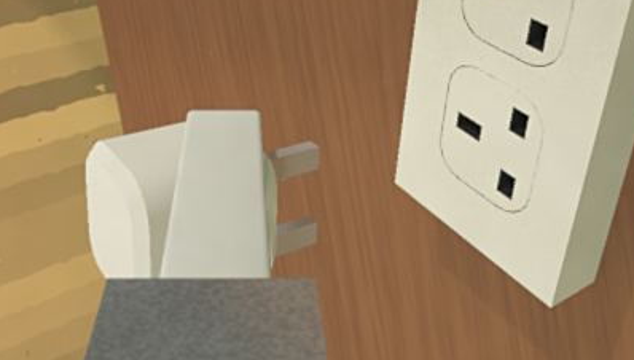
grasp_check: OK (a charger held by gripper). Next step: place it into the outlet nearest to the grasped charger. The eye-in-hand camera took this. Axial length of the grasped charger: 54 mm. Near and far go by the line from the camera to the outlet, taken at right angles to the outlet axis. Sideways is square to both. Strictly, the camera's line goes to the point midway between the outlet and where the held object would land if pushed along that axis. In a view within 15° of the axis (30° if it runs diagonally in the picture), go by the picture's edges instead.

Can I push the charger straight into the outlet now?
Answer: No. Swing the charger's rear end 4° toward the bottom of the picture, pivoting on its leading end. Turn it 9° clockwise, as seen from its rear end. Shift the charger 9.8 mm toward the bottom of the picture and 8.0 mm to the near side. Then slide it straight in.
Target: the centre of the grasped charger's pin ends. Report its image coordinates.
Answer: [294, 177]
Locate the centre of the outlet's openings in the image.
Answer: [487, 138]
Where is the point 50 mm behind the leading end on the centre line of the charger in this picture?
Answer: [125, 225]
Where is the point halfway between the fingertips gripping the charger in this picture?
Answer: [224, 189]
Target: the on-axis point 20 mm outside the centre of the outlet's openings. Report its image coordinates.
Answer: [439, 158]
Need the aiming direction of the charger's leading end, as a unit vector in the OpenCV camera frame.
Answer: [0.87, -0.13, 0.48]
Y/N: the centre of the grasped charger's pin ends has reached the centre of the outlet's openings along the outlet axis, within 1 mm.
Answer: No
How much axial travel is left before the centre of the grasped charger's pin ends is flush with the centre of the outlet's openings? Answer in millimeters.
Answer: 62.9 mm
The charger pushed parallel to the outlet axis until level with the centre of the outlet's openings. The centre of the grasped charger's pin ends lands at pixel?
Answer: [457, 115]
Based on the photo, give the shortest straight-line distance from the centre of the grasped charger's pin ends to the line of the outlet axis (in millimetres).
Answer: 12.7 mm
